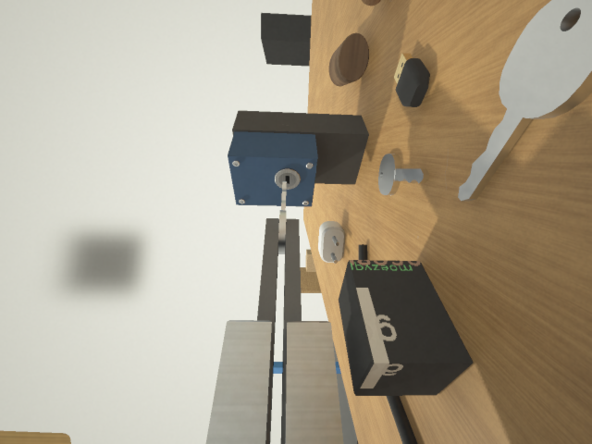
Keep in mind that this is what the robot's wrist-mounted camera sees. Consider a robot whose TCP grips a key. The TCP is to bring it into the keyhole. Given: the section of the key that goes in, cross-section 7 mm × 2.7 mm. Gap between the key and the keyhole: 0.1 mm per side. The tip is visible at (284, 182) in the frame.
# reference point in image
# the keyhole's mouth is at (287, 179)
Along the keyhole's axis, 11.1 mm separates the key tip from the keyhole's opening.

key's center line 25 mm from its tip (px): (283, 210)
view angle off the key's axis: 44 deg

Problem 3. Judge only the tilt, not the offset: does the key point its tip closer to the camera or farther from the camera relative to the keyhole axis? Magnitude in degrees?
5 deg closer

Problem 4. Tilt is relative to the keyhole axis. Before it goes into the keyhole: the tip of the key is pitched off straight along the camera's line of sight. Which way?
Toward the lens

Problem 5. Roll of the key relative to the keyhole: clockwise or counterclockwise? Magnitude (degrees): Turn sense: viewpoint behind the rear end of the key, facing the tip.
Hard to tell from this view: probably between 16 deg clockwise and 16 deg counterclockwise. I'd look again from closer, or from another side.

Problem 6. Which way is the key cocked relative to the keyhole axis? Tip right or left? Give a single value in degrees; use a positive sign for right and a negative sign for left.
1

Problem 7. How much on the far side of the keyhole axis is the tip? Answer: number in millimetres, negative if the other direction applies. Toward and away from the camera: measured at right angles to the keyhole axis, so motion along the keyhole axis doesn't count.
-6.4

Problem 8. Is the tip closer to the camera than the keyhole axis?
yes
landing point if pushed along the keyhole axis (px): (284, 172)
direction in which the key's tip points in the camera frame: [0.00, -0.79, 0.61]
